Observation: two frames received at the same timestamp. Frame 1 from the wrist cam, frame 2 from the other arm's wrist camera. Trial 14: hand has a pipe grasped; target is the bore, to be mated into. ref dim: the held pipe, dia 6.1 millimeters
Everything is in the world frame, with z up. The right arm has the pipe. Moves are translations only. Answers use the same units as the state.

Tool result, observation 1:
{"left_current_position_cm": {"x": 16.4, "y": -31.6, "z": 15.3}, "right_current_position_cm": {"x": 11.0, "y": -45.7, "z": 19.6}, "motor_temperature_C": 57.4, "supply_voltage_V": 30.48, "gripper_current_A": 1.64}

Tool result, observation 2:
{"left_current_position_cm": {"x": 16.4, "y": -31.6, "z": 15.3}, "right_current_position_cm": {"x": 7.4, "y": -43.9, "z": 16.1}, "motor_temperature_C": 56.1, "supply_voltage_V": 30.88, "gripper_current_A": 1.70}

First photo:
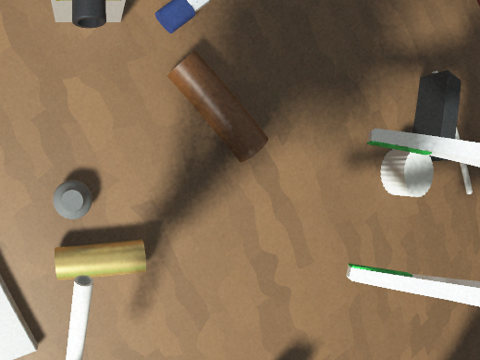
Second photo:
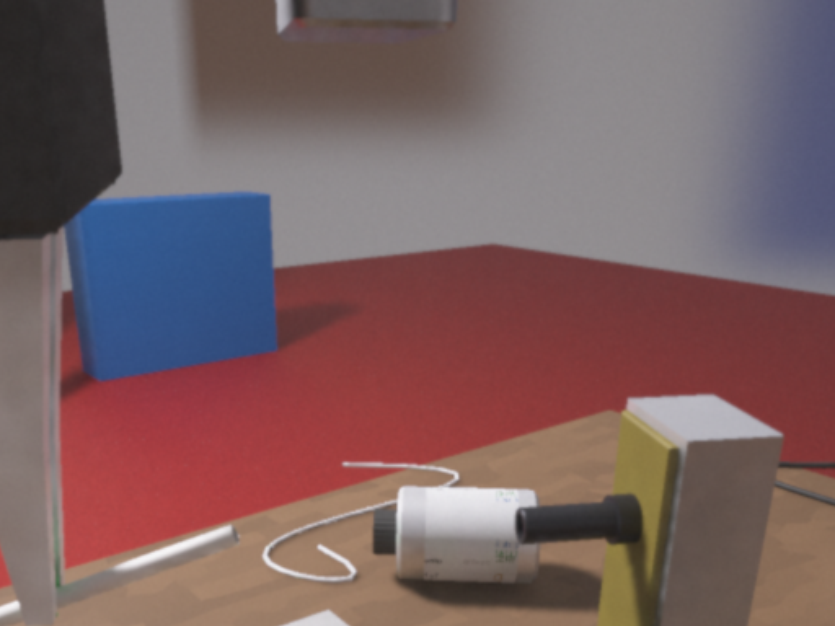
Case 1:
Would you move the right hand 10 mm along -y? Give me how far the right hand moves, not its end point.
{"x": 0.0, "y": -1.0, "z": 0.0}
